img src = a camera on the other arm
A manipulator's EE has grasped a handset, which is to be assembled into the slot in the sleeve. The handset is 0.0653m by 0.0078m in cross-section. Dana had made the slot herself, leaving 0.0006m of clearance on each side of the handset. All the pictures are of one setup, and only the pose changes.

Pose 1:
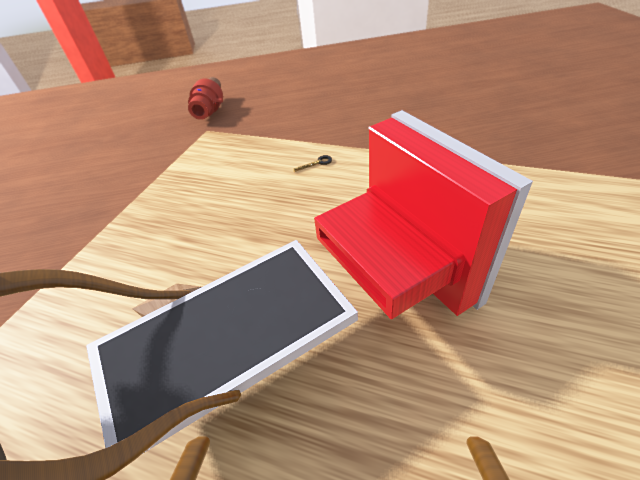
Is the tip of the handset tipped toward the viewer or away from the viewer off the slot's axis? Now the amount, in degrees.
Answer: 0 degrees
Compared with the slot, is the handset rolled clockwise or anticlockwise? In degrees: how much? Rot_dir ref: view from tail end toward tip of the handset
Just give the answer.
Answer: 0 degrees
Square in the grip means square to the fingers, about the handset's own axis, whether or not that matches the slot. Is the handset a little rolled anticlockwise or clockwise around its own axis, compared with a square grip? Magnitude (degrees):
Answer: 0 degrees
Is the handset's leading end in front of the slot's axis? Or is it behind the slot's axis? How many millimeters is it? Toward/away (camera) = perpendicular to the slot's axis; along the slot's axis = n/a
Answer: behind, 4.8 mm
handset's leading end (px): (325, 276)
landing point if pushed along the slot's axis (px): (346, 264)

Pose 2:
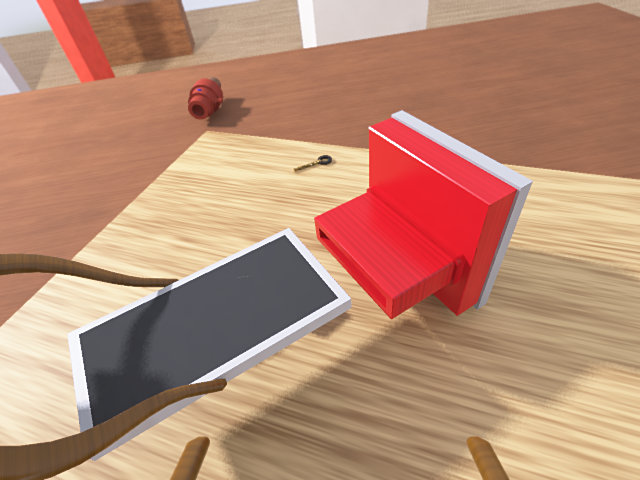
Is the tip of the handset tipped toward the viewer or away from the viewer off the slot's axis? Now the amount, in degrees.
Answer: 0 degrees
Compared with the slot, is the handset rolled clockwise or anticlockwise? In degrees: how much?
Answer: anticlockwise, 1 degree
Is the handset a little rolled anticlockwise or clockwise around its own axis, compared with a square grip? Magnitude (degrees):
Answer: 0 degrees
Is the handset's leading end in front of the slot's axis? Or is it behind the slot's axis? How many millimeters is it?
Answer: in front, 3.4 mm
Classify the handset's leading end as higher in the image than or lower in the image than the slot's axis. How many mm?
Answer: higher, 8.7 mm
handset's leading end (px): (318, 264)
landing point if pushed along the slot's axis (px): (344, 250)

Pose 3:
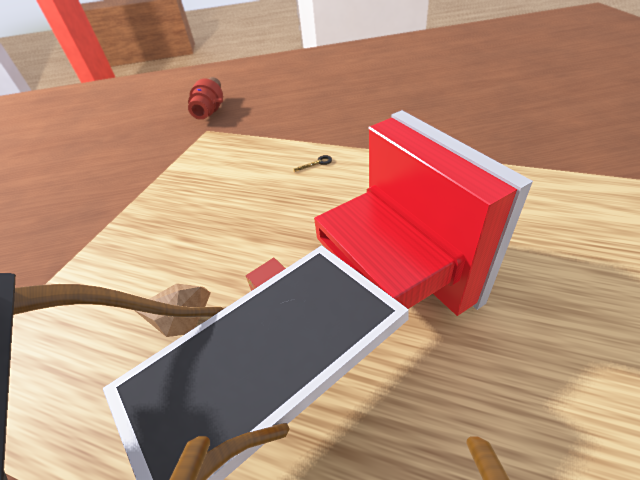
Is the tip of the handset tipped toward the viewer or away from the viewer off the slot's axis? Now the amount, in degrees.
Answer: away, 5 degrees
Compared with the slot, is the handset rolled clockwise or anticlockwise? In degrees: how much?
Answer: anticlockwise, 5 degrees
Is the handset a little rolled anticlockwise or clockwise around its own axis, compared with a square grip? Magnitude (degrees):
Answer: 0 degrees
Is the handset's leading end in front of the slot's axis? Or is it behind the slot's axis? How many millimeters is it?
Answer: in front, 17.0 mm
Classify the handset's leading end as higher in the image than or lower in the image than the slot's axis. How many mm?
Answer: lower, 10.0 mm
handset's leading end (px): (361, 278)
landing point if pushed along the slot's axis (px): (368, 275)

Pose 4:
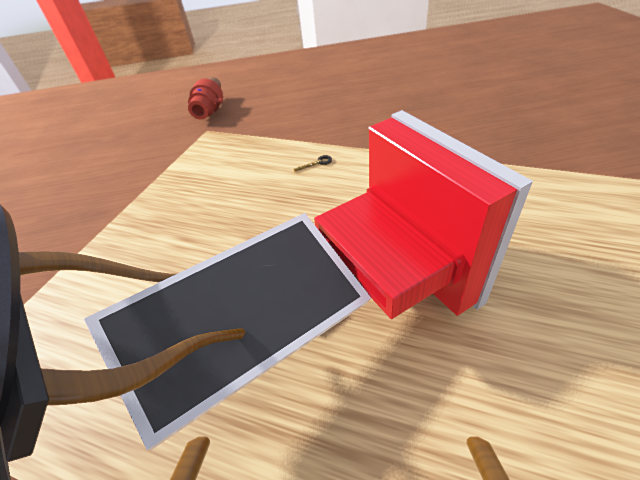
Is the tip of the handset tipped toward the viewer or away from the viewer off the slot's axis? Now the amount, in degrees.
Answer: away, 8 degrees
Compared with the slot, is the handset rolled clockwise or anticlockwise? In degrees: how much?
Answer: clockwise, 21 degrees
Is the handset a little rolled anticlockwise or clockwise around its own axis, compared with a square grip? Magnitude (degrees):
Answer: clockwise, 21 degrees
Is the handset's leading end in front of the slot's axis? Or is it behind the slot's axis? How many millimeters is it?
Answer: behind, 6.7 mm
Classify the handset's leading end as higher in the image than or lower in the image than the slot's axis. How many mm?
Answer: higher, 8.2 mm
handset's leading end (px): (335, 256)
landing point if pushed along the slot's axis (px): (339, 254)

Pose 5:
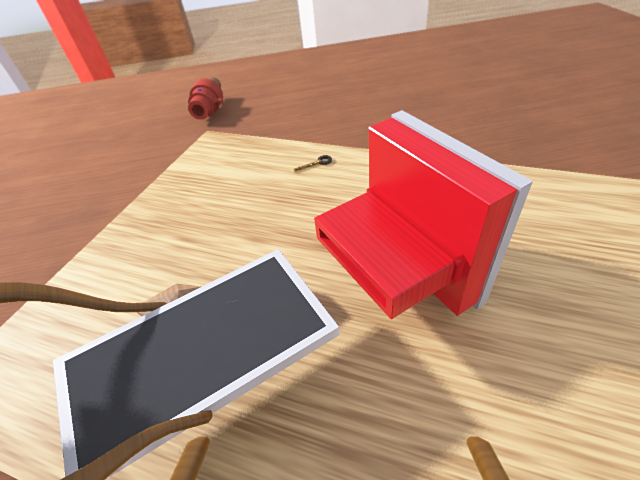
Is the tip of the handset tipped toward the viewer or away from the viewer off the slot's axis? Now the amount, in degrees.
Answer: 0 degrees
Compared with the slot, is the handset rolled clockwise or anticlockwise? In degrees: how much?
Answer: 0 degrees
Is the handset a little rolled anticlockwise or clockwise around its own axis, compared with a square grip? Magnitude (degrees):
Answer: 0 degrees
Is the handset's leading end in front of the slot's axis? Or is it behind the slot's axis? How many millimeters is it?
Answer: 0.0 mm
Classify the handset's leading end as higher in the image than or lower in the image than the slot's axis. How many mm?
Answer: 0.0 mm
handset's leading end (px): (306, 288)
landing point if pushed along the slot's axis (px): (349, 264)

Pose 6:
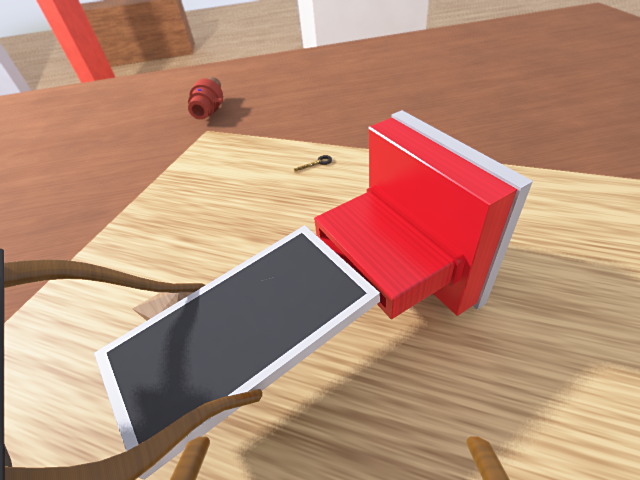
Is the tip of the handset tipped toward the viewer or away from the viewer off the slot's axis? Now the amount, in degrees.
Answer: away, 1 degree
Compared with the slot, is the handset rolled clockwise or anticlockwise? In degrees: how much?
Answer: 0 degrees
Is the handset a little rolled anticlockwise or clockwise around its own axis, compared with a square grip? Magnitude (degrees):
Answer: 0 degrees
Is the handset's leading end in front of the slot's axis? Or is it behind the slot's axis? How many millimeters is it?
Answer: in front, 8.3 mm
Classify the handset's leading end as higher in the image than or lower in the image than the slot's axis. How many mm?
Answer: higher, 4.9 mm
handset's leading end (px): (339, 260)
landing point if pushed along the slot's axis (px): (349, 254)

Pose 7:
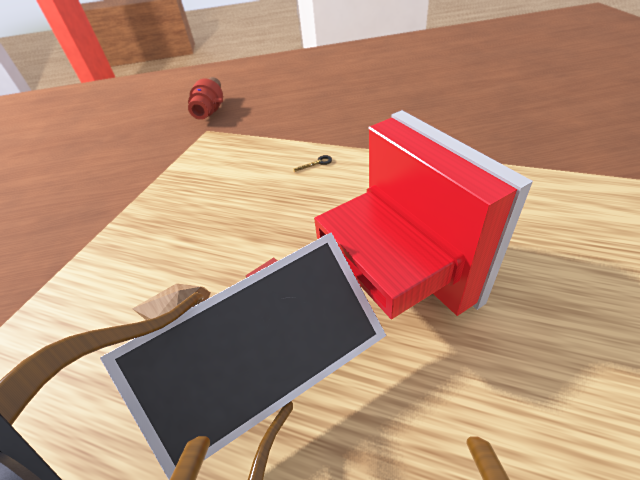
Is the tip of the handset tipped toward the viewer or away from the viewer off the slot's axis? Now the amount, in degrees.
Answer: toward, 1 degree
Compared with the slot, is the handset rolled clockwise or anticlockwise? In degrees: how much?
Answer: clockwise, 42 degrees
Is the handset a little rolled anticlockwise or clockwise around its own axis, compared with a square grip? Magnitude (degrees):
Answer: 0 degrees
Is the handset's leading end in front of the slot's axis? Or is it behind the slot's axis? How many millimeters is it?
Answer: in front, 2.7 mm
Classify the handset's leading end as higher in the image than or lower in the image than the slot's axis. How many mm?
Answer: lower, 11.7 mm
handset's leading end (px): (356, 284)
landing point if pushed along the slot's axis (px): (361, 281)

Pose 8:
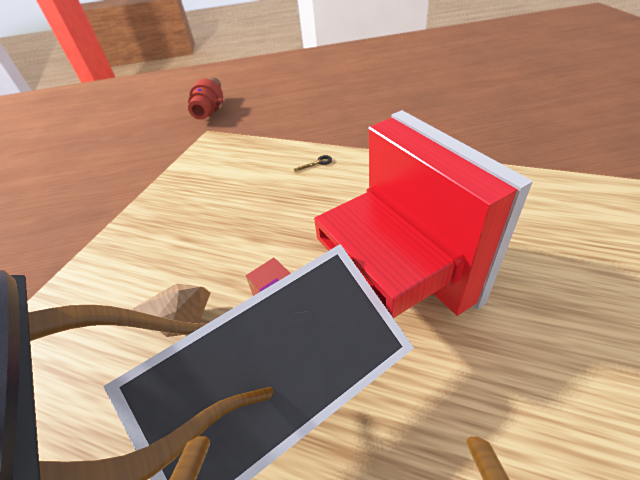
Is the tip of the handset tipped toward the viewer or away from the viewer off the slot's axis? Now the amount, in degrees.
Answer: away, 2 degrees
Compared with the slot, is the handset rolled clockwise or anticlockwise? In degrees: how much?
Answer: clockwise, 27 degrees
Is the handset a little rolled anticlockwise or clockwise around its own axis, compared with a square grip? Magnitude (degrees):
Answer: clockwise, 27 degrees
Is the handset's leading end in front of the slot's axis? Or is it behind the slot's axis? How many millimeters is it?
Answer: in front, 14.9 mm
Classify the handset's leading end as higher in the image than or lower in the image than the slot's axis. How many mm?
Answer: lower, 21.5 mm
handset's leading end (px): (374, 295)
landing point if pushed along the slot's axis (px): (377, 293)
